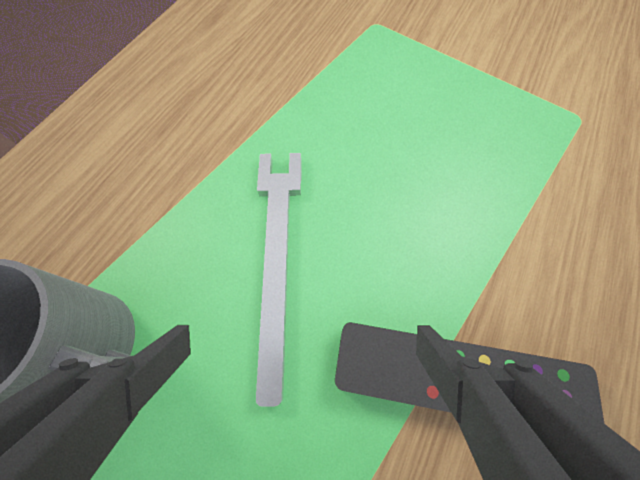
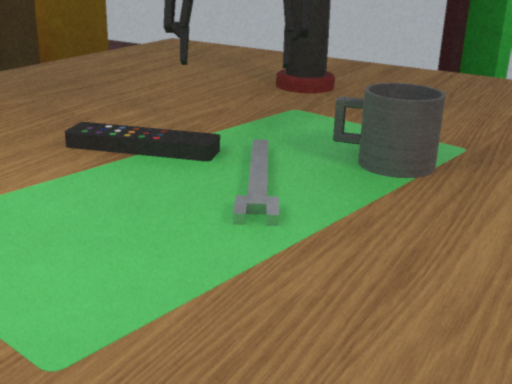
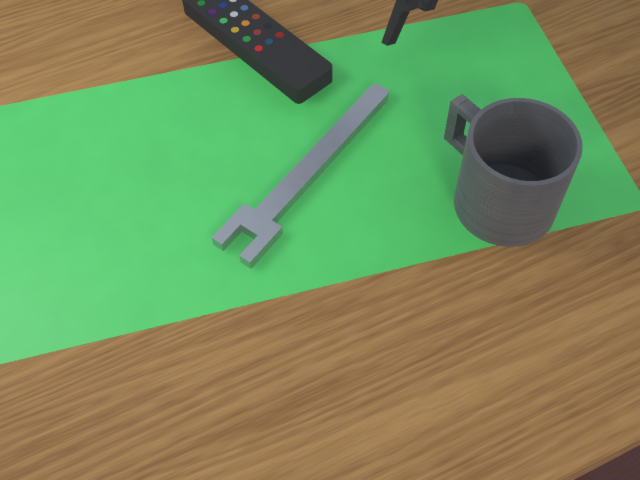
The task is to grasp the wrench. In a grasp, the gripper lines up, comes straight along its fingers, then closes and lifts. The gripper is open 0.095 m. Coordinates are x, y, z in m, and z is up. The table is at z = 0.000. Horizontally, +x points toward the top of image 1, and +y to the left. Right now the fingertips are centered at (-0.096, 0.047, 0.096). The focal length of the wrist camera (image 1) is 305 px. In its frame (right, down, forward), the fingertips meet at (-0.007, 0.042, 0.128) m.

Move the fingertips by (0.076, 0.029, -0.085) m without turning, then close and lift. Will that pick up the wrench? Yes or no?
Yes

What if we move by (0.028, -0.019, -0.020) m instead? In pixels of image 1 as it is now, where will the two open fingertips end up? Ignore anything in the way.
(251, 286) and (435, 285)

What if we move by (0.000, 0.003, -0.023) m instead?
(202, 343) and (396, 344)

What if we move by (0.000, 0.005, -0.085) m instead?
(235, 350) and (375, 351)

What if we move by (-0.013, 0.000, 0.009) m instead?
(174, 372) and (427, 373)

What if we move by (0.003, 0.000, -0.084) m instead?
(241, 345) and (382, 345)

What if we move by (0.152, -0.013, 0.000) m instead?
(252, 81) and (407, 78)

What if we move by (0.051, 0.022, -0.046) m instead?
(198, 260) and (350, 260)

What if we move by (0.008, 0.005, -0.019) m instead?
(198, 326) and (393, 327)
